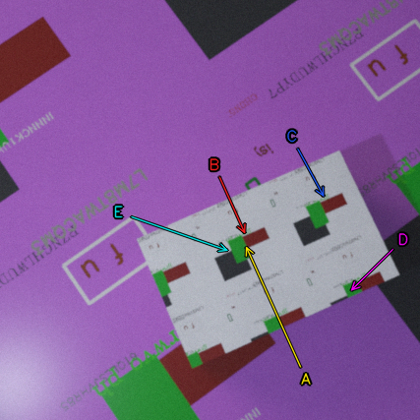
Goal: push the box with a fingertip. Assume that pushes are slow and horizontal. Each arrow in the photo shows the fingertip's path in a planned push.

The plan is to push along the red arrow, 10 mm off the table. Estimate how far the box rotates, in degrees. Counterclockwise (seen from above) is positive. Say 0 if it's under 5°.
0
